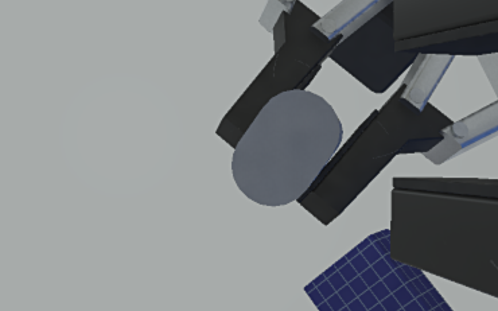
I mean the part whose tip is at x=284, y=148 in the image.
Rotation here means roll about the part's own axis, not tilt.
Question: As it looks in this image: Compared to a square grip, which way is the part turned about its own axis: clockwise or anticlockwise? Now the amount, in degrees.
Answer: 5° anticlockwise
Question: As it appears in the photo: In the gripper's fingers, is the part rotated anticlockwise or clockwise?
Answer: Anticlockwise
